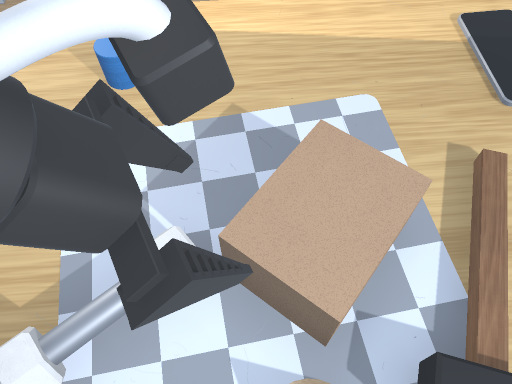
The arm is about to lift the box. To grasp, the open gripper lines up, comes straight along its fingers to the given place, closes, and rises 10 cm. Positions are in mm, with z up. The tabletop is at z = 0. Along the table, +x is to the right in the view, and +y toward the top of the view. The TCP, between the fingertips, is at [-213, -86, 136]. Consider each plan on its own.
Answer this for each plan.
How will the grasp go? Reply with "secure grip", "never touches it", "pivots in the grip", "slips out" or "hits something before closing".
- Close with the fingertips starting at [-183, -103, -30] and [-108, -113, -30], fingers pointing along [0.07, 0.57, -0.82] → hits something before closing
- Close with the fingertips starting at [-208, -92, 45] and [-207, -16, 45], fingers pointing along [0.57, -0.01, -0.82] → slips out
